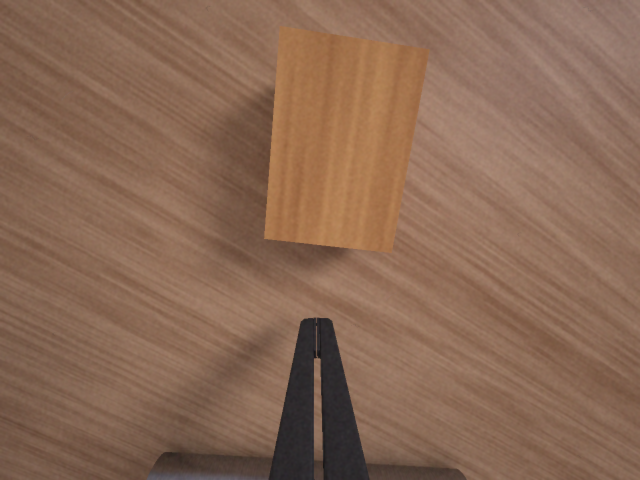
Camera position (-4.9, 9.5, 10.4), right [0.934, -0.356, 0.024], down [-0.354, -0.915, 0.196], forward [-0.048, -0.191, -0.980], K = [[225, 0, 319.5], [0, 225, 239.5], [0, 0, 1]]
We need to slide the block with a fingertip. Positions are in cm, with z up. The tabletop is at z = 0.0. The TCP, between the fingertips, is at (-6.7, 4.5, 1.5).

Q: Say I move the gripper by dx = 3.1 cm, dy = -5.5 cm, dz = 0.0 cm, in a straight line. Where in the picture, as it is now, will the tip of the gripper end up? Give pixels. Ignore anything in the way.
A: (418, 398)

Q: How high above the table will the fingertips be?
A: 1.5 cm

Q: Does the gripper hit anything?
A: No

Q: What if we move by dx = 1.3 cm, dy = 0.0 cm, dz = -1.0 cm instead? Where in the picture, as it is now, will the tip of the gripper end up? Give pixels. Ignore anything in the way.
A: (341, 300)

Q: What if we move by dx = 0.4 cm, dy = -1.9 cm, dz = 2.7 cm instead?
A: (348, 412)

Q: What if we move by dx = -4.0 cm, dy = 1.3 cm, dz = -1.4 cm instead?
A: (231, 311)

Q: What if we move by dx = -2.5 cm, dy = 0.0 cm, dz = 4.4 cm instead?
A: (224, 454)
